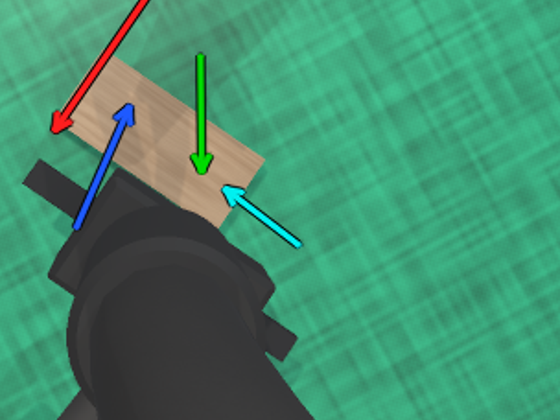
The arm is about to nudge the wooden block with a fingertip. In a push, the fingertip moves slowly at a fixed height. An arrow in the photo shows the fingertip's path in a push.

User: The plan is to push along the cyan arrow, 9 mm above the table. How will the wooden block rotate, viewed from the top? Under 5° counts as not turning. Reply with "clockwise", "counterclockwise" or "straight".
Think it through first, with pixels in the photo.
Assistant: The push goes from (298, 244) to (225, 189).
In the photo, it goes mostly left.
The center of mass is at (159, 138).
The push's line passes through the center of mass.
Pushing left, through the center of mass, slides it with almost no turn.
Answer: straight
